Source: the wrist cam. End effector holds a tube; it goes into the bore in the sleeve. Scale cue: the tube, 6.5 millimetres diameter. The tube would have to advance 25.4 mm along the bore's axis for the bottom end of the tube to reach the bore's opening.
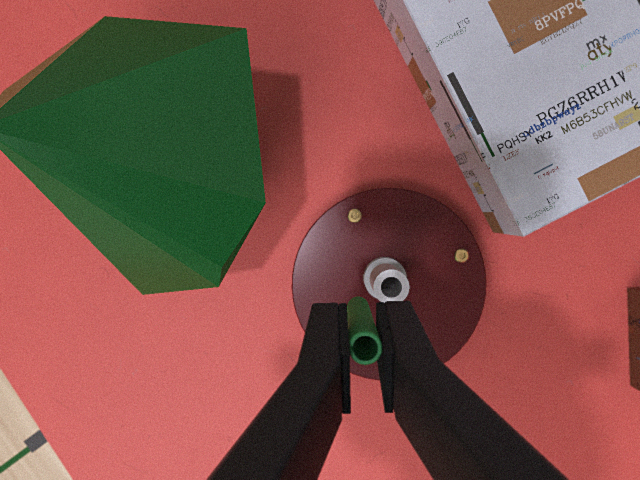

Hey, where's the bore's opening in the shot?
(391, 287)
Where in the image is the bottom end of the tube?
(358, 307)
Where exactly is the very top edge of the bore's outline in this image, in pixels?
(391, 276)
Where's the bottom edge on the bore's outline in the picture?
(391, 297)
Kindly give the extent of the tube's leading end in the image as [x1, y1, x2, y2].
[347, 296, 369, 318]
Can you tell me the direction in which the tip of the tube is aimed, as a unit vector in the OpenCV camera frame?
[0.04, -0.02, 1.00]
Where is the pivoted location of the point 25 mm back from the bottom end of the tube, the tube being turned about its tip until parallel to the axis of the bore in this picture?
(362, 325)
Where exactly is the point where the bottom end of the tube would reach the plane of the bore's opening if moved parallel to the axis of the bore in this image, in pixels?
(354, 294)
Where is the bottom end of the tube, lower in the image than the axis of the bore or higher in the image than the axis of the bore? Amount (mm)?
2 mm lower
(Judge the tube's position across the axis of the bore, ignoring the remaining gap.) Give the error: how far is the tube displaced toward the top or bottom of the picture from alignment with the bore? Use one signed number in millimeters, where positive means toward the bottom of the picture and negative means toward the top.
+2 mm
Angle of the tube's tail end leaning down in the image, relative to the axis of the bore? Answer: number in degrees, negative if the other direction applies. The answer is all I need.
-2
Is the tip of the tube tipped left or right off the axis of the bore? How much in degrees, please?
1° right
